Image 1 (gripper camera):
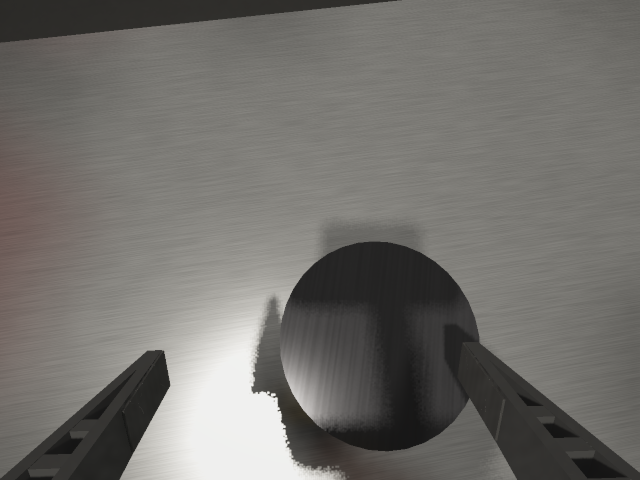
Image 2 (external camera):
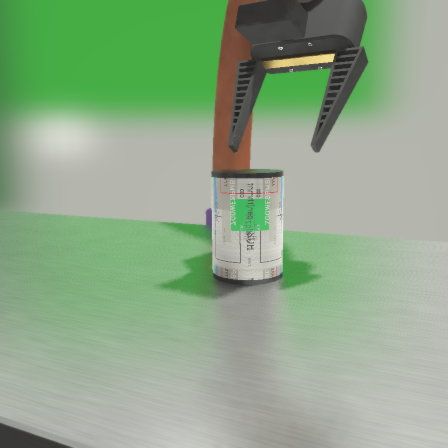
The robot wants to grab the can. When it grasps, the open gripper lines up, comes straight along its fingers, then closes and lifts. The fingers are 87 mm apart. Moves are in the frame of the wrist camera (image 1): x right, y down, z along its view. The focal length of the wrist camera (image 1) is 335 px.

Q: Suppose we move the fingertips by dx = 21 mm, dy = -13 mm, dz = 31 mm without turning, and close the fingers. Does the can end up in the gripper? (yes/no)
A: yes
